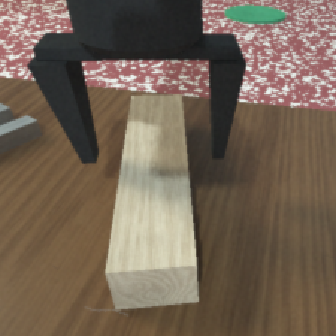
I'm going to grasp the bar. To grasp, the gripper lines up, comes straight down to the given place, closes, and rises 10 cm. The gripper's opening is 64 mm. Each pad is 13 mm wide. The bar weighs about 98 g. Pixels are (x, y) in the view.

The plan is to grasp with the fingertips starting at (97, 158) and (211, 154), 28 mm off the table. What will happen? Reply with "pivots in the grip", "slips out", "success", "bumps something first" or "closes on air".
closes on air
